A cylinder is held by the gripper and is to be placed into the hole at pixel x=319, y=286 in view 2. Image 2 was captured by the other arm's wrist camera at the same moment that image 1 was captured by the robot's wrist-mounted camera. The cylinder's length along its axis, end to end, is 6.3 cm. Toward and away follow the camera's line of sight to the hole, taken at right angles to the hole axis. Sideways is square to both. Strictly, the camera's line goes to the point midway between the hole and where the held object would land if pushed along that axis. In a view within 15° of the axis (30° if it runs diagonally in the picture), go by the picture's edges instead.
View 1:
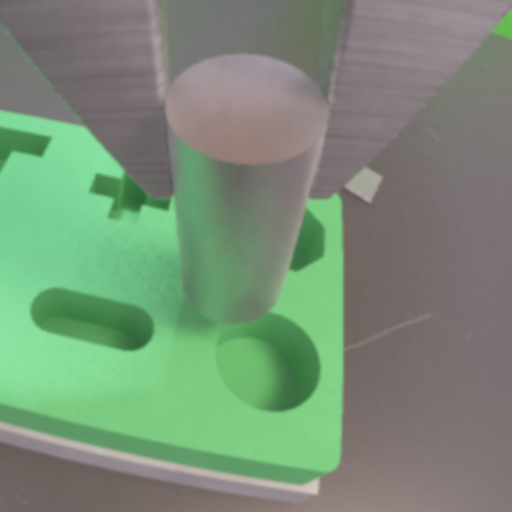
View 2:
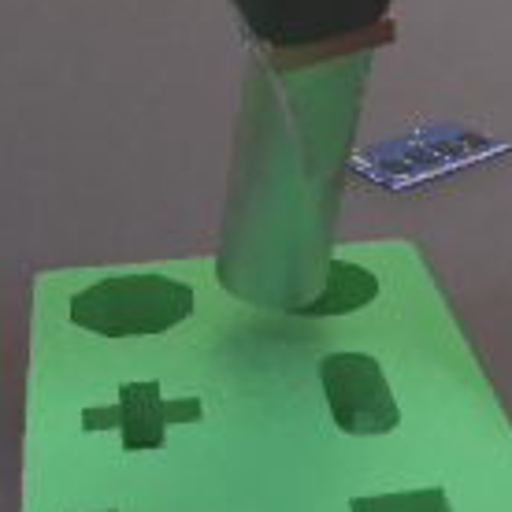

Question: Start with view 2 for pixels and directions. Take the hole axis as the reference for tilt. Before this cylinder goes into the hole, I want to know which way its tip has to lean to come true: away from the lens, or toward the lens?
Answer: Toward the lens

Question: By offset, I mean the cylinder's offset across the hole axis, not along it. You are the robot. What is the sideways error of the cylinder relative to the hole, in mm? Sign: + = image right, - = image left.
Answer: -12.1 mm

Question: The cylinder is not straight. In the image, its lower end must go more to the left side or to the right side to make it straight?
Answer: right

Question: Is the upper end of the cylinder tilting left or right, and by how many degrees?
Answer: Right, 10 degrees

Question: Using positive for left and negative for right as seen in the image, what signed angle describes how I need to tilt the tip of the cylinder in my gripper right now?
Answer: -10°

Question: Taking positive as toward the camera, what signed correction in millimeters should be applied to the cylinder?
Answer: -18.2 mm
